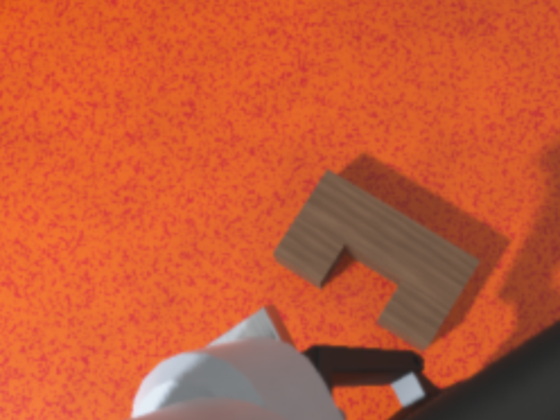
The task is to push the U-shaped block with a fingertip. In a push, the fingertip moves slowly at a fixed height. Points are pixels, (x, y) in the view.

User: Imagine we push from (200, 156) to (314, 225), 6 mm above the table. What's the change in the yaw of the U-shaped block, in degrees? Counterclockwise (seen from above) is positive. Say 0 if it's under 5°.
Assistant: 0
